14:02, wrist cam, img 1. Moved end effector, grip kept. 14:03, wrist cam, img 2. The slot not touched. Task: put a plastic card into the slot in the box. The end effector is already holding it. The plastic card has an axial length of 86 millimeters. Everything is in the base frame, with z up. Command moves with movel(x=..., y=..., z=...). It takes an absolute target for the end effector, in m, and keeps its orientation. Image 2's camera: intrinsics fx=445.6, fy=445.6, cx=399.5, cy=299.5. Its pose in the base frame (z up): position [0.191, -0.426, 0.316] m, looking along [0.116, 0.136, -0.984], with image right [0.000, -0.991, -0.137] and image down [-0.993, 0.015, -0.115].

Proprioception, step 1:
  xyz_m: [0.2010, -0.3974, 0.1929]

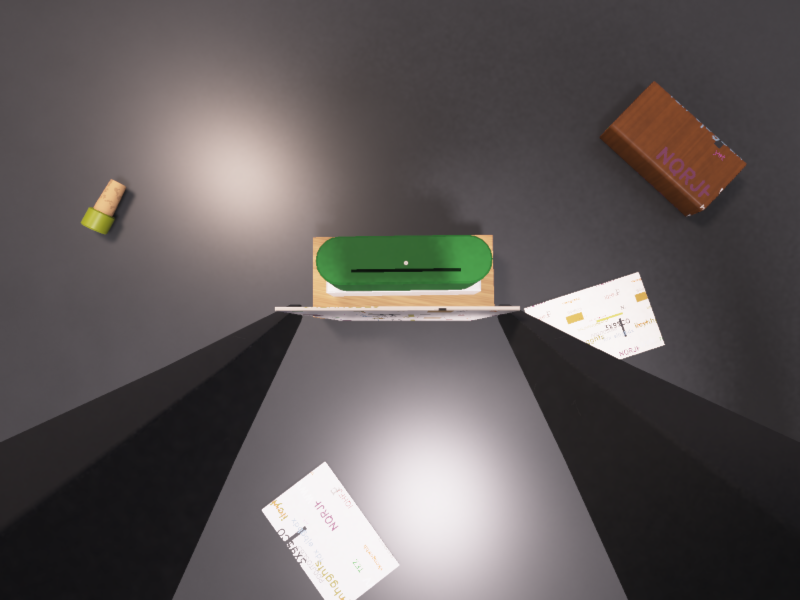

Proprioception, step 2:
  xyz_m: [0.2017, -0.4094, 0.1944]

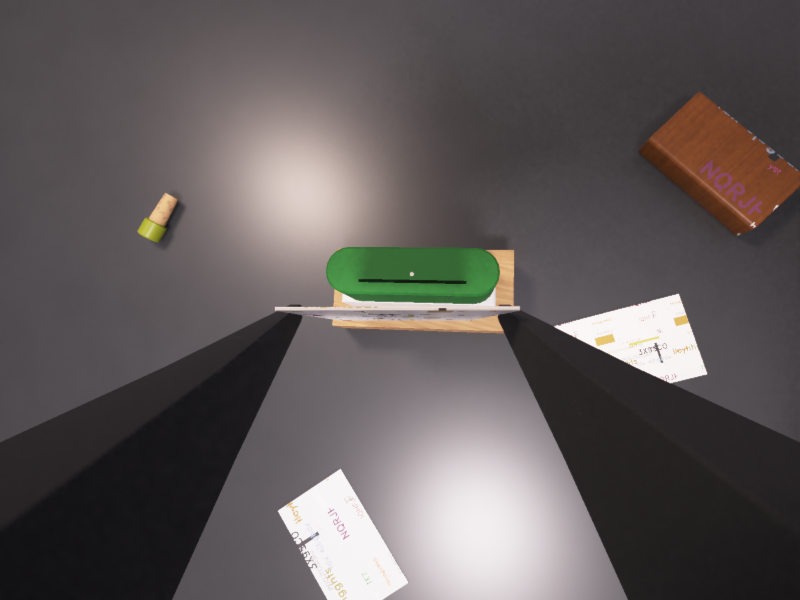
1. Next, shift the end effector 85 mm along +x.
movel(x=0.2867, y=-0.4094, z=0.1944)
